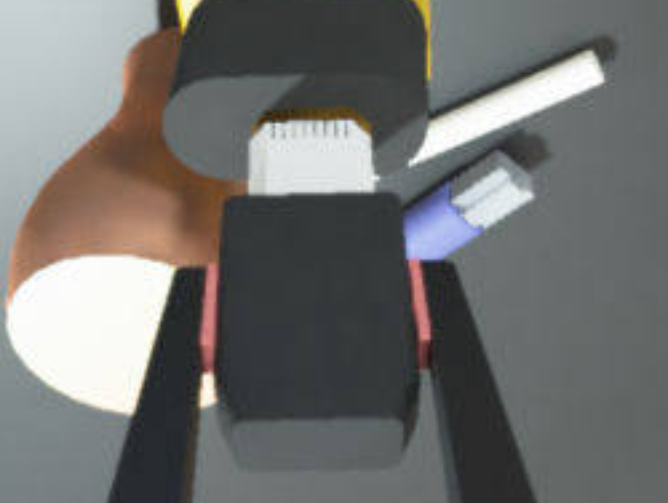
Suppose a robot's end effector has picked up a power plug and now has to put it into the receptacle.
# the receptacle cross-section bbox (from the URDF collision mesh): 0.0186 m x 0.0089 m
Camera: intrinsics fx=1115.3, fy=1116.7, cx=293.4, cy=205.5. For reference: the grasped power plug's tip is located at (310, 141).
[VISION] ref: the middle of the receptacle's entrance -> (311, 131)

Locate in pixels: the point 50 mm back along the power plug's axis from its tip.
(317, 418)
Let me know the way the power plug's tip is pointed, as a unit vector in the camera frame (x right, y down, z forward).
[-0.01, -0.71, 0.70]
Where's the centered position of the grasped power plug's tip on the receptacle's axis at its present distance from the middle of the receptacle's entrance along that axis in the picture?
(310, 141)
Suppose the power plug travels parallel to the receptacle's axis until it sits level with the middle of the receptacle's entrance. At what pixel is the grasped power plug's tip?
(311, 131)
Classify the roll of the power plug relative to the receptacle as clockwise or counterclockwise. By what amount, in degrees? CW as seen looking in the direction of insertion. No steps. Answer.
Clockwise, 4°
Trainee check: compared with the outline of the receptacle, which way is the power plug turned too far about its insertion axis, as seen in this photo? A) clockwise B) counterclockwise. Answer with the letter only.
A
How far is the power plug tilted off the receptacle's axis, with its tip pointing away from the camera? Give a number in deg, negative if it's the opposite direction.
-1
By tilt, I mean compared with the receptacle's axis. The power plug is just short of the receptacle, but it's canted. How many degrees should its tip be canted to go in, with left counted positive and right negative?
-5°
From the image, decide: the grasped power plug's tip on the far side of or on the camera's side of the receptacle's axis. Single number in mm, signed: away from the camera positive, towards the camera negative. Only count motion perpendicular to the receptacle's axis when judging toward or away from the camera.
0.0
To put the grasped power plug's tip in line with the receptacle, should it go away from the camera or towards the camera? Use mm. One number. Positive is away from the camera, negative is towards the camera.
0.0
